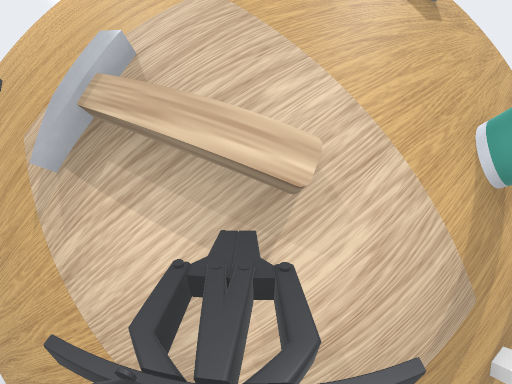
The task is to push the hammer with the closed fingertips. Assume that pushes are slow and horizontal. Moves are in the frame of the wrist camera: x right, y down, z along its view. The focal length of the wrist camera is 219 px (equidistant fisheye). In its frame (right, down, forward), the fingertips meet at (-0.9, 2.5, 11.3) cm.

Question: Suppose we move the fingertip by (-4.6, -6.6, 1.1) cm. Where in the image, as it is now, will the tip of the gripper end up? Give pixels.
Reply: (167, 126)

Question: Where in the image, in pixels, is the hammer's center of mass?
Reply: (90, 88)

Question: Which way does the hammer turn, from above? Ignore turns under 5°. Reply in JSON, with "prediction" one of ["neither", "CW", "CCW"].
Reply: {"prediction": "CCW"}
